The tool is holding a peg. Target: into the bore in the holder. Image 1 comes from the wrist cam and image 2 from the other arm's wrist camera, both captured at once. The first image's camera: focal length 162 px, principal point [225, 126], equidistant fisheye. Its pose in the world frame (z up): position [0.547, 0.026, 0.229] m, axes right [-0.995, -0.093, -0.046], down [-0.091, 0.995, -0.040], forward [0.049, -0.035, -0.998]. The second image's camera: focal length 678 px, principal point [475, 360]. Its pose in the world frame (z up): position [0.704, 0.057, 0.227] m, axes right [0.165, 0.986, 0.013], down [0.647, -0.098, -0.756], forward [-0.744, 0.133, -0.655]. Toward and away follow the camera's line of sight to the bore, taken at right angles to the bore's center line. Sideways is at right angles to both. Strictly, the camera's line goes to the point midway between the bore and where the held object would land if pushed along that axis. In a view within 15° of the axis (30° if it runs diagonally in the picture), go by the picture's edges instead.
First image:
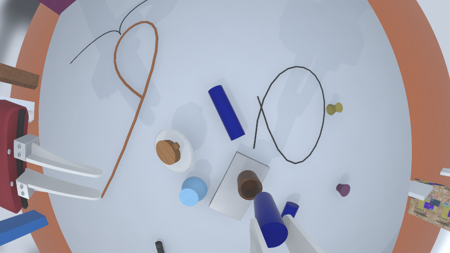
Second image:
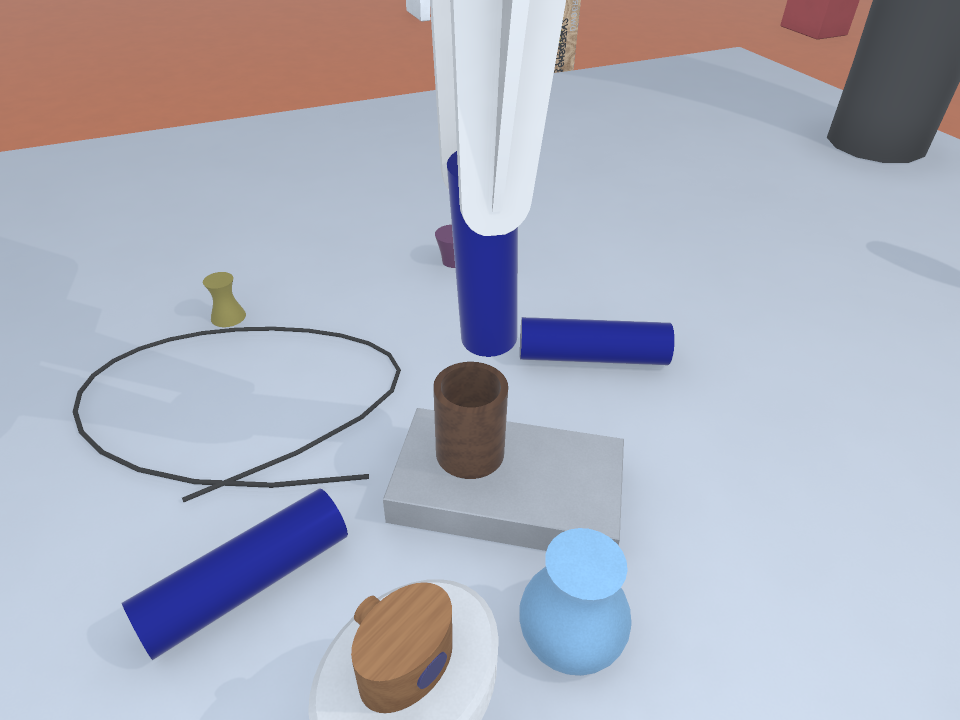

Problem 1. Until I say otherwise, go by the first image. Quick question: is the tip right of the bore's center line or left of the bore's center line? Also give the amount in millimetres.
right, 8.7 mm
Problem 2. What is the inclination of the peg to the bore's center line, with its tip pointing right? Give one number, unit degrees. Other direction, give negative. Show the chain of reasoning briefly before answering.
Tip at [263, 201]
50 mm back along its center line: [268, 220]
If it were straight, that would be at [273, 224]
The difference has a component of 3.7 px left
At about 1.24 px/mm, that's 3.7 / 1.24 = 3.0 mm
Its tail end leans asin(3.0 / 50) = 3° that way, so its tip points right
Answer: 3
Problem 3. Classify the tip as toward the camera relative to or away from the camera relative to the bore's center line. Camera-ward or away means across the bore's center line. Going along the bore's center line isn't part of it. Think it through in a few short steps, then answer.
The first image: tip at [263, 201], bore at [250, 189]
The second image: tip at [489, 336], bore at [470, 386]
Let g be the gap along the axis, d the offset away from the first image's camera, and s the offset to the right in the first image
s ≈ 8.7 mm
In the first image it looks 17.4 mm out along the axis: 0.36 g + 0.93 d - 0.06 s = 17.4
In the second image it looks 19.2 mm out along the axis: 0.73 g + 0.41 d + 0.55 s = 19.2
Solving: g = 11.4 mm, d = 14.9 mm
Answer: away
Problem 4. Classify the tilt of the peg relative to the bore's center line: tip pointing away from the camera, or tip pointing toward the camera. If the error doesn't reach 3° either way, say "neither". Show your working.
If it were straight, the peg would be seen about 27° from end-on
It's seen about 20° from end-on
Its tail end leans 27 - 20 = 7° toward the camera, so its tip points away from the camera
Answer: away
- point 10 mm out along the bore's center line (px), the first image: [251, 192]
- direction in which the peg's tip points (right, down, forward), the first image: [0.14, 0.12, 0.98]
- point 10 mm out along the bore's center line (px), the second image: [471, 366]
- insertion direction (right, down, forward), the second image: [-0.01, 0.76, 0.65]
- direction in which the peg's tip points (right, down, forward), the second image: [0.04, 0.68, 0.74]
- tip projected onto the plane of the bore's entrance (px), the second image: [488, 358]
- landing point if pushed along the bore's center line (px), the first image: [261, 197]
